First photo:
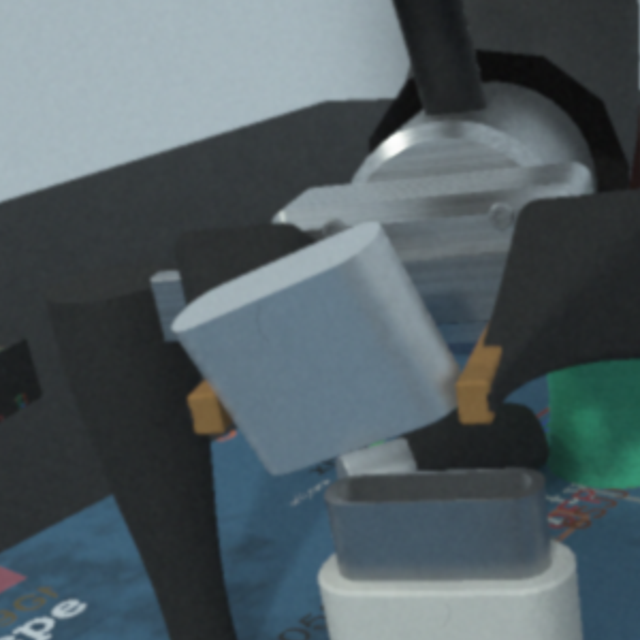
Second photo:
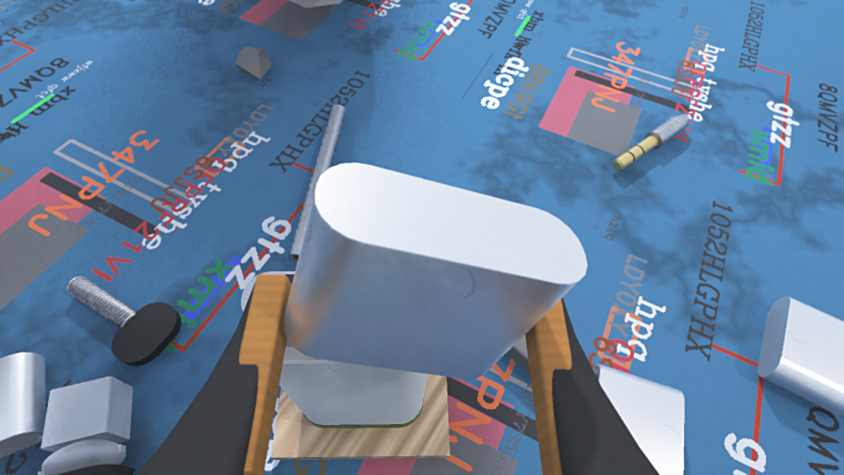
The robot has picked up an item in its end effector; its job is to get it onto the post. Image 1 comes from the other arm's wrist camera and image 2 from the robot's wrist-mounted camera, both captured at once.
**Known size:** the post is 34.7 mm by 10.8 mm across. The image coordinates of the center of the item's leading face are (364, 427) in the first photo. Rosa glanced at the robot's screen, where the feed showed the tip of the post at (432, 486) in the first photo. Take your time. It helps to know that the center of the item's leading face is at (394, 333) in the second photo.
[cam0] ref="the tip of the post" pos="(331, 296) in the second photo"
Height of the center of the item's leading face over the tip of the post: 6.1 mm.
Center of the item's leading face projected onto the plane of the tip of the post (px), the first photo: (370, 461)
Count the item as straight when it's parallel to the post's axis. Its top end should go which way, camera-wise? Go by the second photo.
Toward the camera.
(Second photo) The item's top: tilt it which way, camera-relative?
Toward the camera.
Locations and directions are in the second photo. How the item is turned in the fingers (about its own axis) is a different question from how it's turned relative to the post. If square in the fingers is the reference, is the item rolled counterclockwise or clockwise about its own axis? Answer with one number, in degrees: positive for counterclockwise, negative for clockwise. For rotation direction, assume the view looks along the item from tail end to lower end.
2
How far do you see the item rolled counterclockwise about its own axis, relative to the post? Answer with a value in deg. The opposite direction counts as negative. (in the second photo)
-1
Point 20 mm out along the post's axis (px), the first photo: (414, 365)
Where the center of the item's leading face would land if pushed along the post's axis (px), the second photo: (395, 345)
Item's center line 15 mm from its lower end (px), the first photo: (318, 353)
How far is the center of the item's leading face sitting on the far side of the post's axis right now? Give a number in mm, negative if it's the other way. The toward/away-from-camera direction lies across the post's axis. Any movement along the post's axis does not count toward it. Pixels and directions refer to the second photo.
-13
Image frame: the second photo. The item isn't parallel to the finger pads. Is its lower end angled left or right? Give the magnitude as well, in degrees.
Left, 18°
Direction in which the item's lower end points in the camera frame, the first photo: [0.47, 0.75, 0.47]
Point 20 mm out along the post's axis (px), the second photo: (315, 241)
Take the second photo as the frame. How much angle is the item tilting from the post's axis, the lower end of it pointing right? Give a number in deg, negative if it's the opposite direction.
-20
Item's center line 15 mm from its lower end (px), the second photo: (424, 284)
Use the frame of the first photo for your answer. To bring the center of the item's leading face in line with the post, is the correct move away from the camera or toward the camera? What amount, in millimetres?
Toward, 13 mm
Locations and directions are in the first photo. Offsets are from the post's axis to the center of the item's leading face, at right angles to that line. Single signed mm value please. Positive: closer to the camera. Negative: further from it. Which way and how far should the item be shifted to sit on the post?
13
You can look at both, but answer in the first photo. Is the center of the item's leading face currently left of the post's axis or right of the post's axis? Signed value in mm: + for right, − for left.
-9
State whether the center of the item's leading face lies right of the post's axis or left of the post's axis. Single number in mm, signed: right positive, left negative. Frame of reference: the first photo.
-9
